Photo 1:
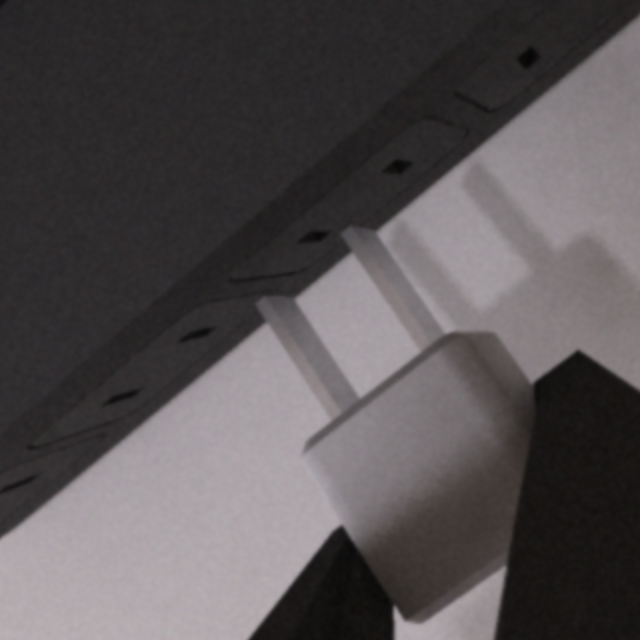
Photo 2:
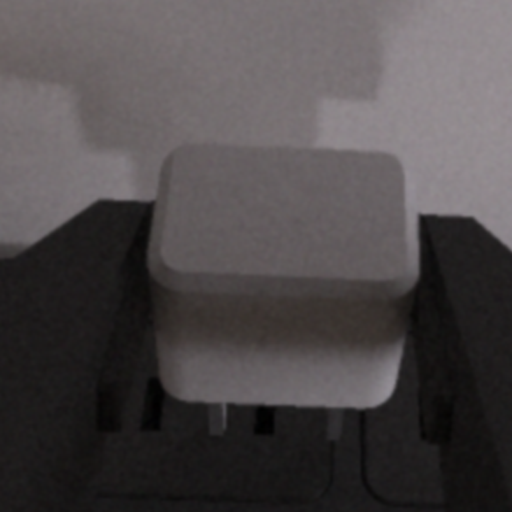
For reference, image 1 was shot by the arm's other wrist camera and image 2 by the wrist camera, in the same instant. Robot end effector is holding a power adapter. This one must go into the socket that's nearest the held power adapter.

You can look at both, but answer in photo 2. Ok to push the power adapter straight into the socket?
Not yet. Tilt the power adapter's tail end 7° away from the camera, pivoting on its tip. Shift the power adapter 7.5 mm left and 2.7 mm away from the camera. Then guide it straight in.
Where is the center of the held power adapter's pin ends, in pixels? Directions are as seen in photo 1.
(313, 263)
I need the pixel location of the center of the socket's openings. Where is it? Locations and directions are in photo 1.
(356, 202)
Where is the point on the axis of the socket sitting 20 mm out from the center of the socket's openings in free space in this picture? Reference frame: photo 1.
(462, 343)
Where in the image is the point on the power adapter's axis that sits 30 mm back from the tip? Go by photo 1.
(463, 487)
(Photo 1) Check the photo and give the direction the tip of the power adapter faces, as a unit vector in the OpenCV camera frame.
[-0.57, -0.80, 0.17]
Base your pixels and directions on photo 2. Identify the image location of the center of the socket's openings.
(209, 405)
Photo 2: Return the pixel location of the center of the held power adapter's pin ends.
(276, 411)
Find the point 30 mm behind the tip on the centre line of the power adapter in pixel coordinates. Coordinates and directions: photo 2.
(284, 265)
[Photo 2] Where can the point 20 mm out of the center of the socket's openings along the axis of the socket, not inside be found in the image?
(207, 295)
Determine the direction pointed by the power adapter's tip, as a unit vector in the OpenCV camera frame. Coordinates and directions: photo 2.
[-0.07, 0.68, 0.73]
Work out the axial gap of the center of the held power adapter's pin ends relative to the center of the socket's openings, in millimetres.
2.8 mm
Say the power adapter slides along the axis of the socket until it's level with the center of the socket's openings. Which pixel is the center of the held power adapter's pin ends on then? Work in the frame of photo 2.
(275, 425)
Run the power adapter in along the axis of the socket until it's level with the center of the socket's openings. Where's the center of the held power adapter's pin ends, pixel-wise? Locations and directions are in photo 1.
(299, 244)
